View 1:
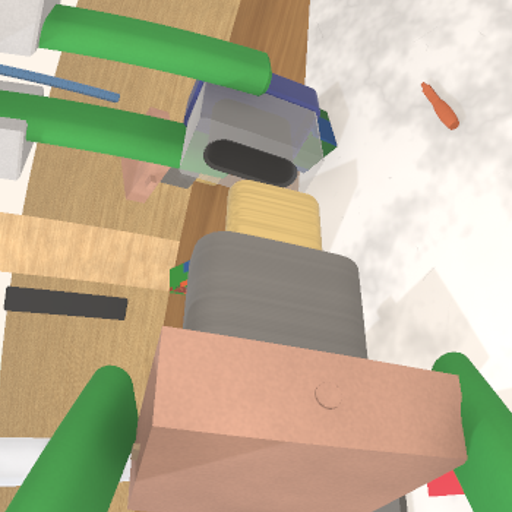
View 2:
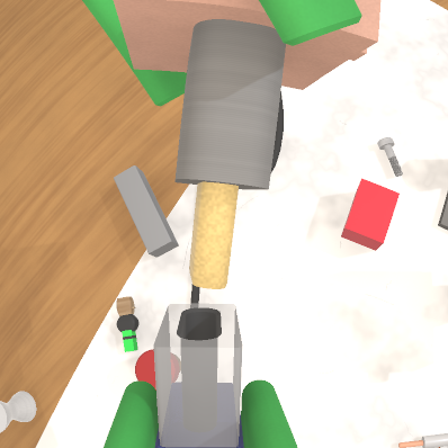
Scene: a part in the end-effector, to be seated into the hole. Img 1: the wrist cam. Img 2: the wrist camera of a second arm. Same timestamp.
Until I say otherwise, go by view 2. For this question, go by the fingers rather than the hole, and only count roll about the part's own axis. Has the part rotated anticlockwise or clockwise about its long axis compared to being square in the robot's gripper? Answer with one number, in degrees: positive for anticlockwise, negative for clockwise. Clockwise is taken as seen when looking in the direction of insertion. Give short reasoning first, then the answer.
Across its tip, its midline runs from (190, 277) to (222, 280)
Square in the fingers, that would run from (192, 278) to (220, 279)
So it's rolled about 20° clockwise
Answer: -20

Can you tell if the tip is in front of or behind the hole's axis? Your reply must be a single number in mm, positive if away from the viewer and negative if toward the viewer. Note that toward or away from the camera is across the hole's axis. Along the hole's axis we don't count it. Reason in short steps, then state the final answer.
View 2: tip at (206, 279), hole at (200, 322)
View 1: tip at (274, 197), hole at (251, 164)
Let g be the gap along the axis, d the offset away from view 2's camera, and s the offset to the right in view 2
s ≈ 1.9 mm
In view 2 it looks 12.3 mm out along the axis: 0.95 g + 0.31 d = 12.3
In view 1 it looks 6.7 mm across the axis (right is positive): 0.94 d - 0.35 s = 6.7
Solving: g = 10.4 mm, d = 7.8 mm
Answer: 7.8

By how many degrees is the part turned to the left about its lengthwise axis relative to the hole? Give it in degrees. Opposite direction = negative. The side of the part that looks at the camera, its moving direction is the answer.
-6

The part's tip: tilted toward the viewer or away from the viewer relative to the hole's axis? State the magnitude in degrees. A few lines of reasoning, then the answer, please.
Tip at (206, 279)
50 mm back along its center line: (225, 104)
If it were straight, that would be at (206, 103)
The difference has a component of 0.6 px away from the viewer
At about 0.71 px/mm, that's 0.6 / 0.71 = 0.8 mm
Its back end leans asin(0.8 / 50) = 1° that way, so its tip points toward the viewer
Answer: Toward, 1 degree

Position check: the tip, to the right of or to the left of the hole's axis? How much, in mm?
Right, 1.9 mm

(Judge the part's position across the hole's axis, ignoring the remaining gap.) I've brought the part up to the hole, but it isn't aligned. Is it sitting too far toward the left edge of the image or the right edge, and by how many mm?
The right edge, 1.9 mm
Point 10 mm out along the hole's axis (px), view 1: (250, 184)
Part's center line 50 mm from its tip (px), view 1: (274, 347)
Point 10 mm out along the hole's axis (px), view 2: (199, 286)
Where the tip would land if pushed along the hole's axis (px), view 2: (206, 313)
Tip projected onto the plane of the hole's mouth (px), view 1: (273, 176)
